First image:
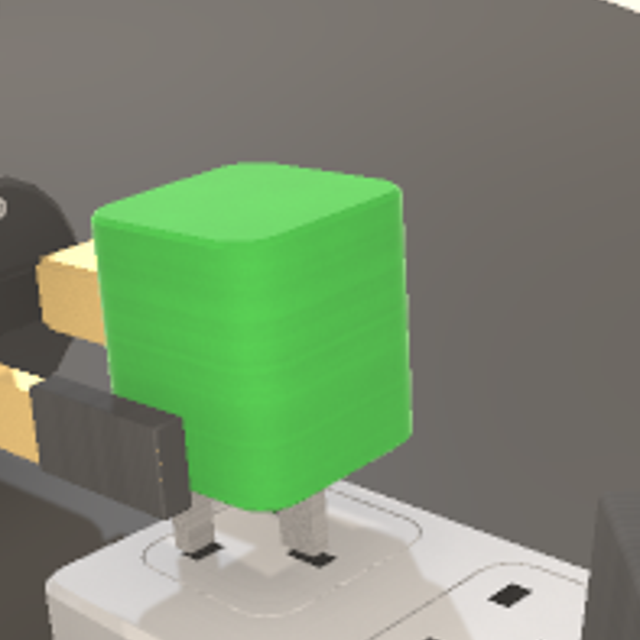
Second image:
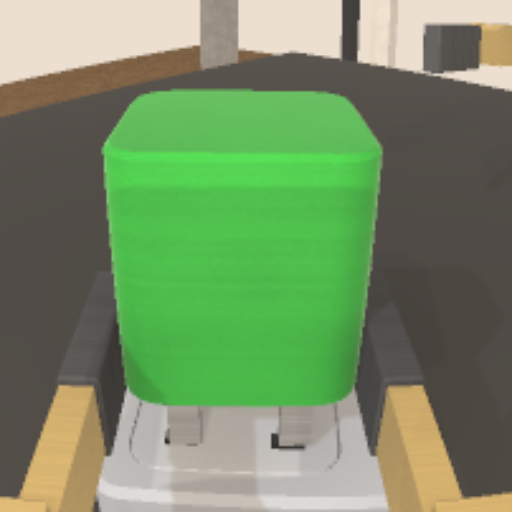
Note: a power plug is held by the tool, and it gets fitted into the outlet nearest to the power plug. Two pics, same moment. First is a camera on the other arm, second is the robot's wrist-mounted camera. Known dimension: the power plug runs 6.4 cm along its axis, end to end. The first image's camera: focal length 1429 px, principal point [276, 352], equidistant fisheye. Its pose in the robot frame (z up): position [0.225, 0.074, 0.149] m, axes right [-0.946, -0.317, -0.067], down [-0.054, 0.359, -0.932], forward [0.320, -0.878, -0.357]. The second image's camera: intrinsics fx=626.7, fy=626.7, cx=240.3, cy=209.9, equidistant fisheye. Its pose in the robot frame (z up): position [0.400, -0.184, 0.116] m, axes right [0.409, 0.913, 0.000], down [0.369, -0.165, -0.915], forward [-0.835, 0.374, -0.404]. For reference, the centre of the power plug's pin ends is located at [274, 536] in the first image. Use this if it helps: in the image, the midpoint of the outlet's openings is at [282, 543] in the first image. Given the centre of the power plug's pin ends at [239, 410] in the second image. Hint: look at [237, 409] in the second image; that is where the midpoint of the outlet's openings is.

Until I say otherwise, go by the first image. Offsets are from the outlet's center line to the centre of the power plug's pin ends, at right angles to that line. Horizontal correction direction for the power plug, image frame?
right

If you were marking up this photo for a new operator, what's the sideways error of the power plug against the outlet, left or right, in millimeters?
Left, 1 mm

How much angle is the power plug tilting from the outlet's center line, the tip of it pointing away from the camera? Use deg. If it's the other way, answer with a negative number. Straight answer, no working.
0

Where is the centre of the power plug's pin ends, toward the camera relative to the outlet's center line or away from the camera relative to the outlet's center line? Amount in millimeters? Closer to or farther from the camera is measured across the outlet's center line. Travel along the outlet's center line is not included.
Away, 1 mm
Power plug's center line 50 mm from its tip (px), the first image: [252, 279]
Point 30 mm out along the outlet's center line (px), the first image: [270, 393]
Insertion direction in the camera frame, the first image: [0.07, 0.93, 0.36]
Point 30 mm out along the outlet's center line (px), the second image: [237, 294]
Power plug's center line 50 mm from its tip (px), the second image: [241, 195]
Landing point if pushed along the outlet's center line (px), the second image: [239, 413]
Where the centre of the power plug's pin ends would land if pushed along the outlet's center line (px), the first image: [275, 542]
